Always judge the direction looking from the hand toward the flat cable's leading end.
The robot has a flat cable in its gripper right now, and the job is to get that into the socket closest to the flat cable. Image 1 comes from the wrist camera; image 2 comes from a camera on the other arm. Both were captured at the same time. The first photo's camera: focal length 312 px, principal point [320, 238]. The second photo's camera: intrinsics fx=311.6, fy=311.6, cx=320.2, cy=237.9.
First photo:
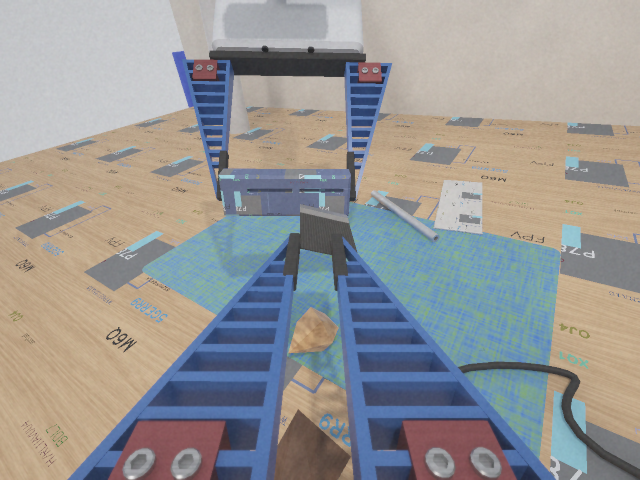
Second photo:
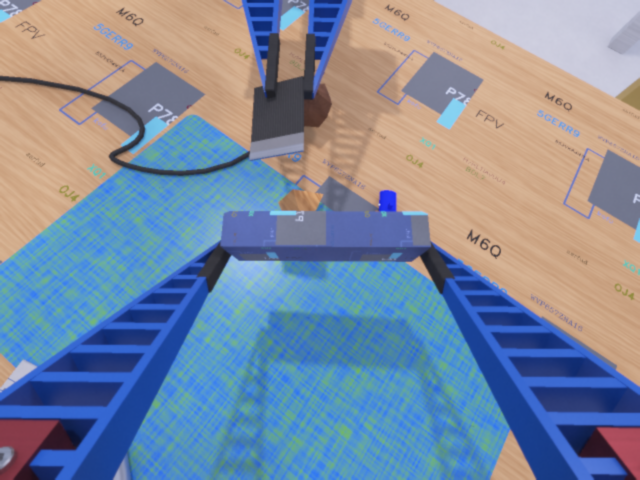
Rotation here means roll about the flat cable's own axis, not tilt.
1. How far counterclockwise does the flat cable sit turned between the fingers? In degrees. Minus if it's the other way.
-15
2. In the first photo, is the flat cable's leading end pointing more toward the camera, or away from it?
Away
